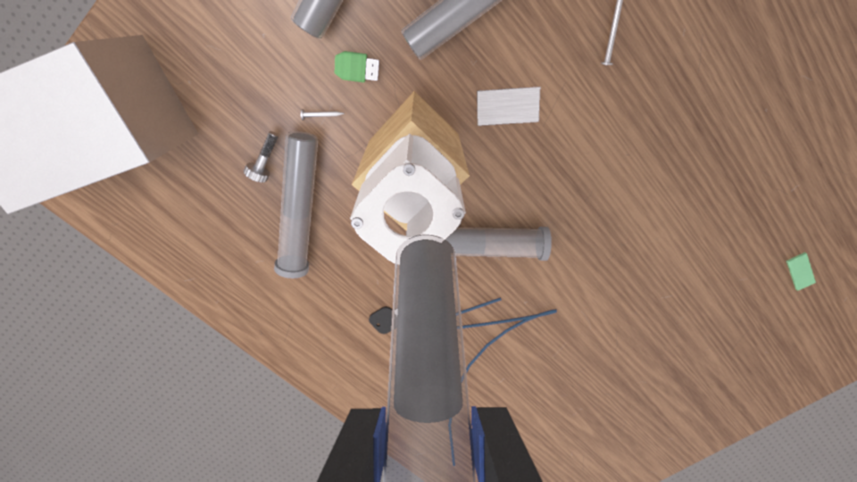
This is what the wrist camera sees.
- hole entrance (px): [408, 215]
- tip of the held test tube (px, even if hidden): [425, 255]
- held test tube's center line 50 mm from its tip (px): [427, 360]
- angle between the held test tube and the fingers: 40°
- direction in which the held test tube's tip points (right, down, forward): [-0.02, -0.64, 0.77]
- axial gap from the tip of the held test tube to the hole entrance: 46.5 mm
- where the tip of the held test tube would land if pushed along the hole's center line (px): [425, 210]
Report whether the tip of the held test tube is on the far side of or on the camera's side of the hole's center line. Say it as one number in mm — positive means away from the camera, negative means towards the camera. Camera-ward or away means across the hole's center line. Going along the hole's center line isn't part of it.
-2.9
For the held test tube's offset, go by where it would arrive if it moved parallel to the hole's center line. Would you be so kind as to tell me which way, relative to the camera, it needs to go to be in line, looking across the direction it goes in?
Away from the camera
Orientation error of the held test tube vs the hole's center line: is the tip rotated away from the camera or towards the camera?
towards
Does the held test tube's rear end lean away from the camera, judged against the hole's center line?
yes
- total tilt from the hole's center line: 13°
